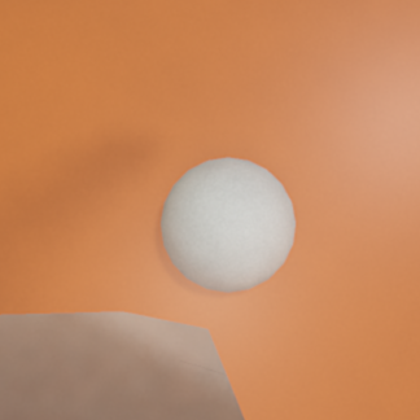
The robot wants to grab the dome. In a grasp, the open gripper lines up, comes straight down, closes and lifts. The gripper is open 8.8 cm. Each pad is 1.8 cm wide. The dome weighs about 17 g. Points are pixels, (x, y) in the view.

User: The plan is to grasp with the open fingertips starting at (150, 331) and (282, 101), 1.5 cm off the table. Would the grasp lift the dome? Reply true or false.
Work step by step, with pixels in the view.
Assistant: Way in: clear.
The fingers overlap it by 0.8 cm from their tips.
They meet a corner or a slope.
That's too steep for friction to hold.
Answer: false
